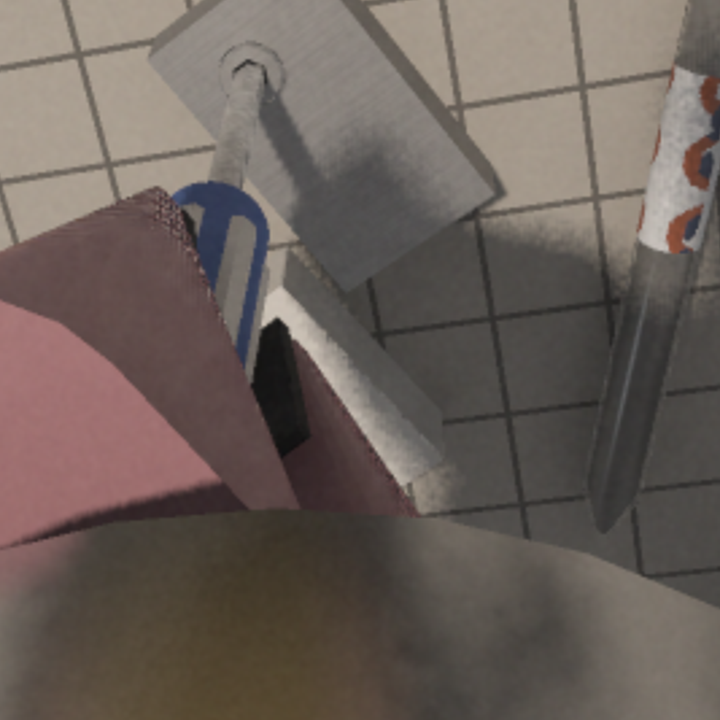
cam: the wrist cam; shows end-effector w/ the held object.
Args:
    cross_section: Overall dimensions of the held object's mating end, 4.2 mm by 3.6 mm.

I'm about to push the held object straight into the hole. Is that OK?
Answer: Yes. It's lined up and straight, so push it straight in.
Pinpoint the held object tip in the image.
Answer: (250, 77)
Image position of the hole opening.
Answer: (250, 77)
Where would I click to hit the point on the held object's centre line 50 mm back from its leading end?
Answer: (209, 244)
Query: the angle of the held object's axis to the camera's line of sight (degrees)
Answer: 21.5°
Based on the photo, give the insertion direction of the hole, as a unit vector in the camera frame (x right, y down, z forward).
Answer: [0.10, -0.51, 0.85]
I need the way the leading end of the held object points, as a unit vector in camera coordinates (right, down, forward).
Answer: [0.10, -0.51, 0.85]
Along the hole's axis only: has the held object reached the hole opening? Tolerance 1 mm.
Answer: yes
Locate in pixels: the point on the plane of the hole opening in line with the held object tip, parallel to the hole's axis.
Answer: (250, 77)
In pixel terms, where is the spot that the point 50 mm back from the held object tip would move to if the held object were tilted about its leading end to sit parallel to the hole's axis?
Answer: (210, 244)
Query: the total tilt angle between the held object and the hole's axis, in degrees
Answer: 0.0°
